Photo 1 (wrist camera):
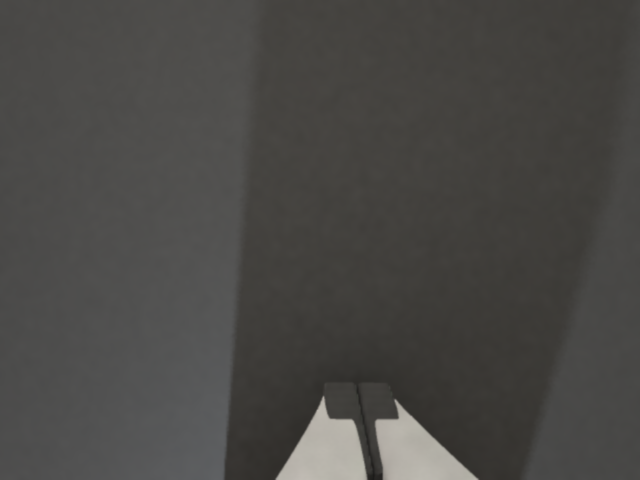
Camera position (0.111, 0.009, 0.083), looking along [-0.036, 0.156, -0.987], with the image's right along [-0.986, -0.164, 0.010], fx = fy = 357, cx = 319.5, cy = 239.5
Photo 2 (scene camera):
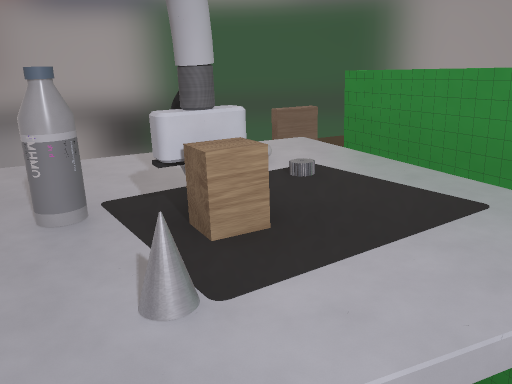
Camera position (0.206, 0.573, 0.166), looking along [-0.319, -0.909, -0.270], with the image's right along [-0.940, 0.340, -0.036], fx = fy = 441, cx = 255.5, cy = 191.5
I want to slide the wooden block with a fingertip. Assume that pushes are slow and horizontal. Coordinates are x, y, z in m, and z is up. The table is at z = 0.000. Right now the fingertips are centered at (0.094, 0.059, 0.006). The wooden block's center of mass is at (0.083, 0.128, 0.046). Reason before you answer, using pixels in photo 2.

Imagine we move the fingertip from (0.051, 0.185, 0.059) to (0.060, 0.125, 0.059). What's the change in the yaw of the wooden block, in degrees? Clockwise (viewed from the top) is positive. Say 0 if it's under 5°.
Center of mass: (226, 185)
Path: (273, 181) to (245, 170)
Looking along the push, its line passes 0.023 m right of the center of mass.
Pushing on the right turns it counterclockwise.
Answer: -19
